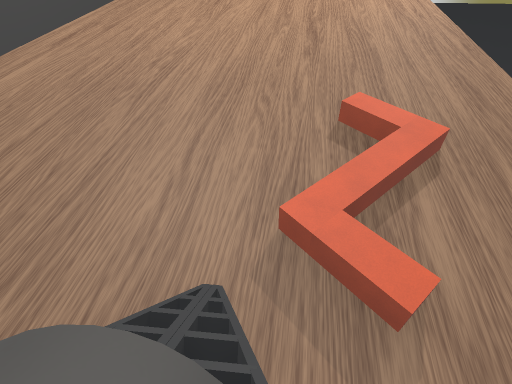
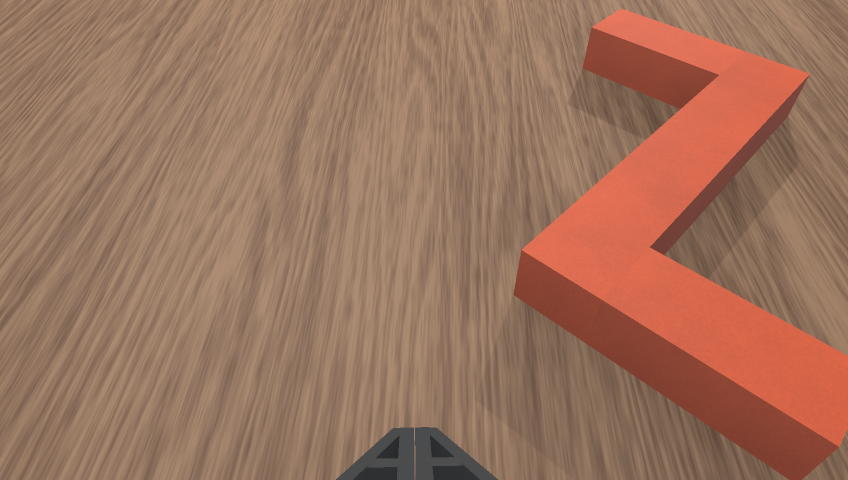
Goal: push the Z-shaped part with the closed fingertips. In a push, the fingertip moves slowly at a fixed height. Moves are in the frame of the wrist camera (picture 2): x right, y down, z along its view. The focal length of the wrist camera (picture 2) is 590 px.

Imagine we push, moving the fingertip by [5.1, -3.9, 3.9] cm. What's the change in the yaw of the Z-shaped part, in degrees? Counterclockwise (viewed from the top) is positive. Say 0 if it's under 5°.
0

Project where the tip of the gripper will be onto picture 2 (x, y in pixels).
[600, 251]

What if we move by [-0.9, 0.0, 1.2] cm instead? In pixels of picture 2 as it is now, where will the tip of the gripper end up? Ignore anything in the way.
[378, 422]

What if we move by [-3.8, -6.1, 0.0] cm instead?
[236, 154]
